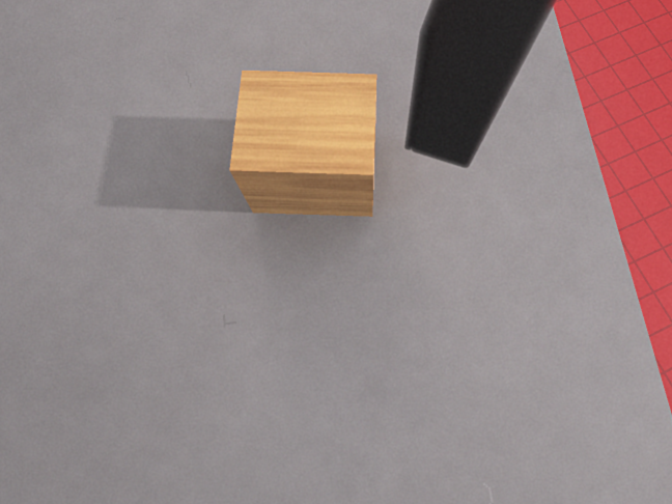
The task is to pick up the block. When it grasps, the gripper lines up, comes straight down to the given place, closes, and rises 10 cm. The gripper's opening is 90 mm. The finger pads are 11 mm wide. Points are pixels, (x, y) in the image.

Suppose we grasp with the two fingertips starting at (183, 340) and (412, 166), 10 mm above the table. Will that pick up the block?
No
